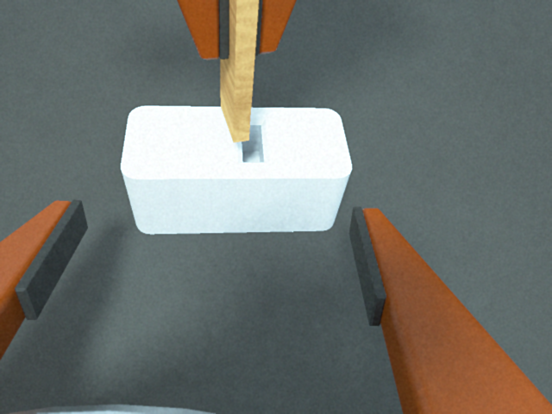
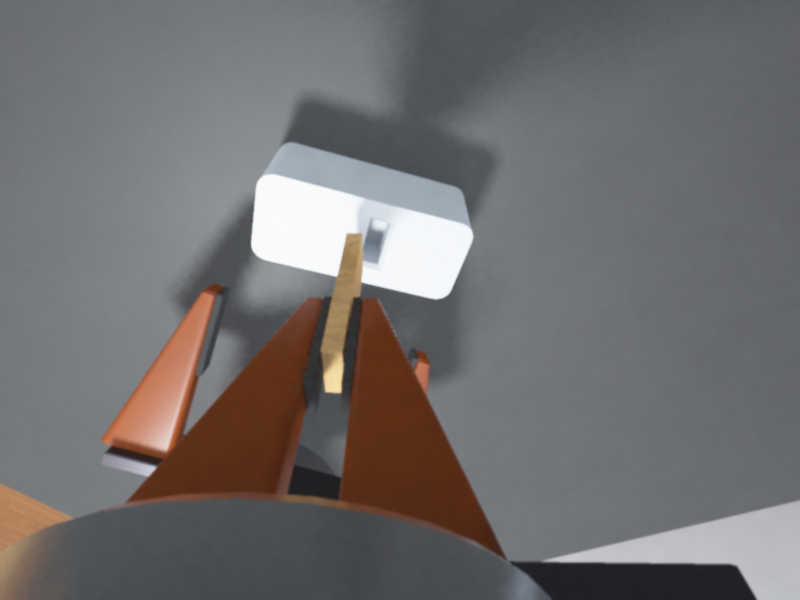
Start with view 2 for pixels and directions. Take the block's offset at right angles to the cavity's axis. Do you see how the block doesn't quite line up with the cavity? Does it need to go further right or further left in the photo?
It needs to go further right.
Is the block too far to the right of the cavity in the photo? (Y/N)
N
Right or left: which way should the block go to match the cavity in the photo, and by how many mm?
Right, 6.0 mm
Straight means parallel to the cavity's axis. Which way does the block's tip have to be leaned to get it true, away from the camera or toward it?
Away
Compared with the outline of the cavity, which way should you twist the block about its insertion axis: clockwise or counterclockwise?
Twist it clockwise.
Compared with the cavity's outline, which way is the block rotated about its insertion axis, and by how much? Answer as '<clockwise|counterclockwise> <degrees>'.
counterclockwise 14
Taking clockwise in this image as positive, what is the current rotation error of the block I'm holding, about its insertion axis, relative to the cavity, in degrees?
-14°
